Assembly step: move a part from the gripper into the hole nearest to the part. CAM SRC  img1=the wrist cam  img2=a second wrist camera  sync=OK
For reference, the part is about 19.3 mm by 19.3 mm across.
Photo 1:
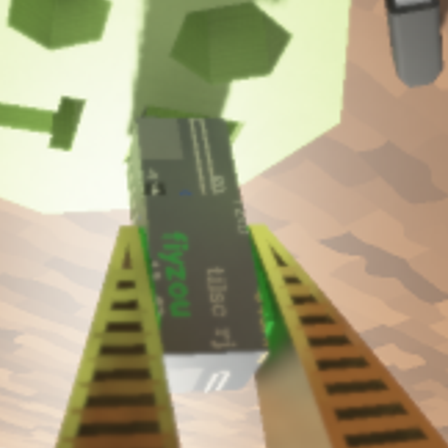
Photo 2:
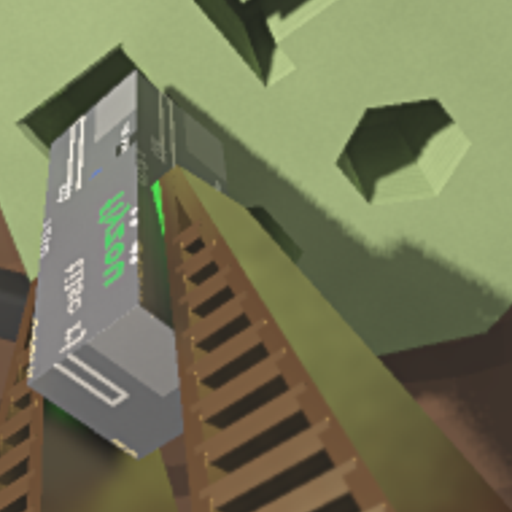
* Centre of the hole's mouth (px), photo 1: (181, 143)
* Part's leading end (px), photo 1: (174, 145)
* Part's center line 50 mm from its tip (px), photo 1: (203, 359)
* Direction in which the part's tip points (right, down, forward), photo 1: [-0.04, -0.84, 0.54]
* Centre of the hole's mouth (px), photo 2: (110, 131)
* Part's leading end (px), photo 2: (135, 143)
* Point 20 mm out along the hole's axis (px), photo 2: (115, 194)
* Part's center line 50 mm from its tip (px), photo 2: (138, 369)
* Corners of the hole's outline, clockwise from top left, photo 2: (22, 124), (120, 49), (199, 138), (101, 206)
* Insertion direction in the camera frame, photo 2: [0.07, -0.52, 0.85]
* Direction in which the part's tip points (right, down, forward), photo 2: [0.11, -0.60, 0.79]
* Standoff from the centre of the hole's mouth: 3 mm
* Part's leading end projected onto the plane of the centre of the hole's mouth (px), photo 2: (134, 134)
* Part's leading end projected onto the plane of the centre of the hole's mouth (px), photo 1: (174, 134)

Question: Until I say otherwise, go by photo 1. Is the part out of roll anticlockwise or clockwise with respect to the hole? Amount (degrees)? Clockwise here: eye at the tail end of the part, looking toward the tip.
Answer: Anticlockwise, 7°

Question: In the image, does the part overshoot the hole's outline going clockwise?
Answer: No.

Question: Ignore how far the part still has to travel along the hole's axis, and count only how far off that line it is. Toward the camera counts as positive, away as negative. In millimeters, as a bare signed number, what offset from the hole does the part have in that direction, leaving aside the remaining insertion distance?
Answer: 4

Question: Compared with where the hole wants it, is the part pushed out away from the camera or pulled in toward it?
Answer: Pulled in

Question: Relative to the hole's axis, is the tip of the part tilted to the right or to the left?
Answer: Left

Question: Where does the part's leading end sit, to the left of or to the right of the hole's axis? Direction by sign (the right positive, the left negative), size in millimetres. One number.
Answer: -2

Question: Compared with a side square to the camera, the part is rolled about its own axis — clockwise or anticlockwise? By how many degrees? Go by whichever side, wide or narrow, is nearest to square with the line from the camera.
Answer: Clockwise, 14°

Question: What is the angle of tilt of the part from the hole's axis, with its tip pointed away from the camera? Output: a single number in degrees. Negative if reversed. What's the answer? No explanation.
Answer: 1

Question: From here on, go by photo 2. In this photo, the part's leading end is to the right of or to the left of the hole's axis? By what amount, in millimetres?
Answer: Right, 4 mm

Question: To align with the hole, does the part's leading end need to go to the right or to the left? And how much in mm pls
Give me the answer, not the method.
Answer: Left, 4 mm

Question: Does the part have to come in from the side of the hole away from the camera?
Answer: Yes

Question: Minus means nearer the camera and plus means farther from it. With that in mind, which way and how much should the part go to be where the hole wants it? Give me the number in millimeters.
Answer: -1 mm
